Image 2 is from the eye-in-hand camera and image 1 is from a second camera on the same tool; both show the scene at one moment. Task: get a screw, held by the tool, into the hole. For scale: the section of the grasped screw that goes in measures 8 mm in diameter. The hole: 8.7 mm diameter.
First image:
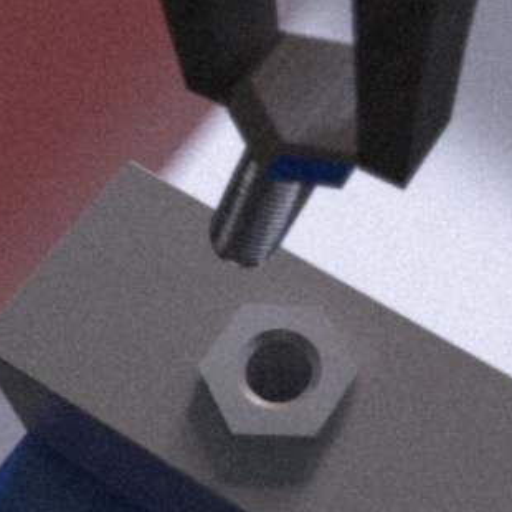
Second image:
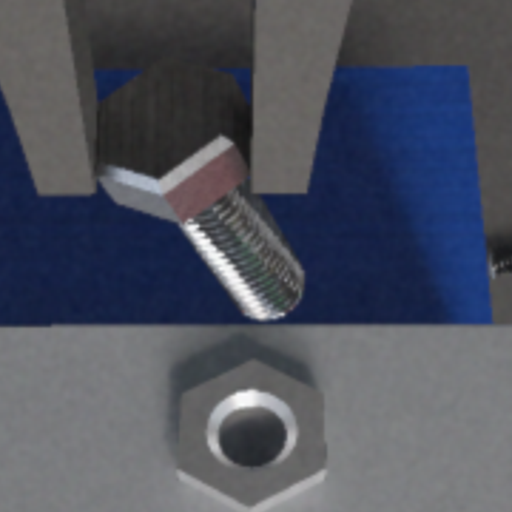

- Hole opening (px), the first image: x=278, y=368
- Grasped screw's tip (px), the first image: x=243, y=236
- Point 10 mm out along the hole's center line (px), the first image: x=275, y=336
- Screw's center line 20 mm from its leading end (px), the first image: x=289, y=150
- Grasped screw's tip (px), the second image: x=269, y=287
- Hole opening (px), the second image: x=251, y=430
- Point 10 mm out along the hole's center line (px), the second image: x=248, y=390
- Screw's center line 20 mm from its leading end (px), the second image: x=204, y=186
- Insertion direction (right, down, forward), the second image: [0.04, 0.56, 0.82]
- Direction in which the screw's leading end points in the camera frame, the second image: [0.31, 0.46, 0.83]
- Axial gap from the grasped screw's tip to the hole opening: 32.0 mm
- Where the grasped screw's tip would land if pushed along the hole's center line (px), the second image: x=277, y=432
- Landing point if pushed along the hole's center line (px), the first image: x=259, y=354
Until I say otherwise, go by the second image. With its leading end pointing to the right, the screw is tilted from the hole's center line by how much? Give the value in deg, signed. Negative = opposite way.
16
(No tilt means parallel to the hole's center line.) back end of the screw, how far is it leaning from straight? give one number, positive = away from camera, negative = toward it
-5°
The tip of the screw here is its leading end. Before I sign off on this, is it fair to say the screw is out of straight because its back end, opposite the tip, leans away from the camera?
No
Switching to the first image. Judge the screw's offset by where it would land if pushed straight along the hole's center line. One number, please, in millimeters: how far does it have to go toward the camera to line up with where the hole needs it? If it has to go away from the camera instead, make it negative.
+2.2 mm
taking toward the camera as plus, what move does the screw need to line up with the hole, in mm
+2.2 mm
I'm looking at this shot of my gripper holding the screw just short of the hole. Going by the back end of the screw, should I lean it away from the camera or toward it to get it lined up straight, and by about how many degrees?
Away from the camera, 6°
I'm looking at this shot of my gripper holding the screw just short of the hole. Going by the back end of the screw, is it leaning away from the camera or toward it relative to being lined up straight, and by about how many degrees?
Toward the camera, 6°
